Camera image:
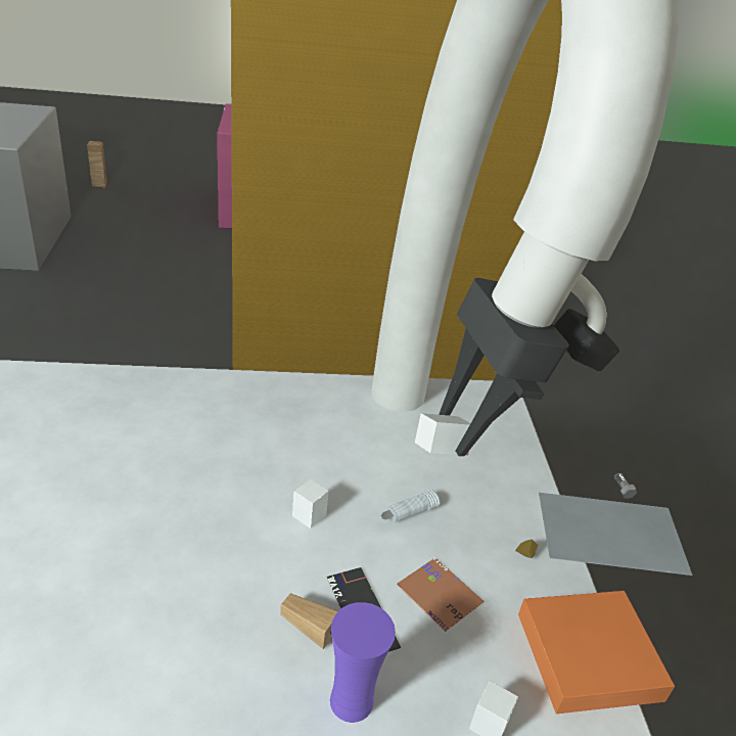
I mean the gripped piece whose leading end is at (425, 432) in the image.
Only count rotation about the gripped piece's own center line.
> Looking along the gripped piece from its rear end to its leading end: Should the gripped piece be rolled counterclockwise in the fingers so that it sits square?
Yes
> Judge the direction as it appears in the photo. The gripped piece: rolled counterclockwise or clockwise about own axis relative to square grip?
Counterclockwise
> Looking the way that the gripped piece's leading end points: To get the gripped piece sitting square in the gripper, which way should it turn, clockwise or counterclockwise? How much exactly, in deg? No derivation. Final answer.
Counterclockwise, 25°
